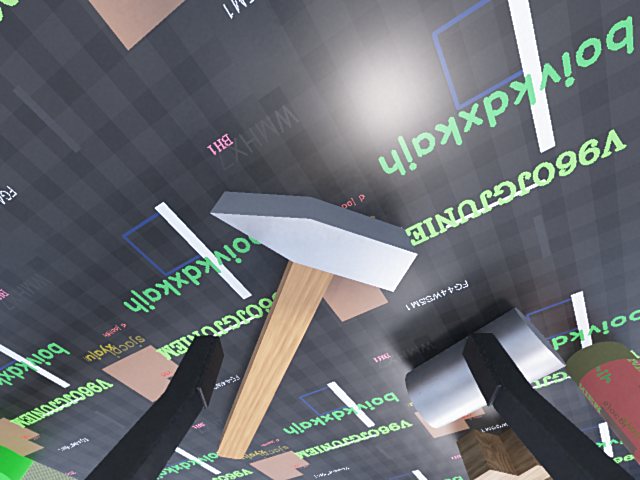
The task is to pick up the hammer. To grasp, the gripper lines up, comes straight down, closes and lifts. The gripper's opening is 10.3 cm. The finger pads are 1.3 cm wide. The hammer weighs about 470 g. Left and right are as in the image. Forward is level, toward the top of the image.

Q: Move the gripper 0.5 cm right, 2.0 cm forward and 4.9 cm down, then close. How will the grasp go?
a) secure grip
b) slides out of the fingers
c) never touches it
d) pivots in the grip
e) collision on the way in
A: a

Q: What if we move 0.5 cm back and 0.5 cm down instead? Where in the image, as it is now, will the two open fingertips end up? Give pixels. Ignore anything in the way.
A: [226, 345] and [457, 343]

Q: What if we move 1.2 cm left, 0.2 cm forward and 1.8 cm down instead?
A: [205, 310] and [424, 309]

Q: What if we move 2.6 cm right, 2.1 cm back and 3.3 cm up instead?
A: [278, 457] and [559, 455]

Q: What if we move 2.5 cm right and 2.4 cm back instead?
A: [284, 380] and [505, 378]

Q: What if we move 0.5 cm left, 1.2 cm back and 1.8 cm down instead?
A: [226, 331] and [434, 330]
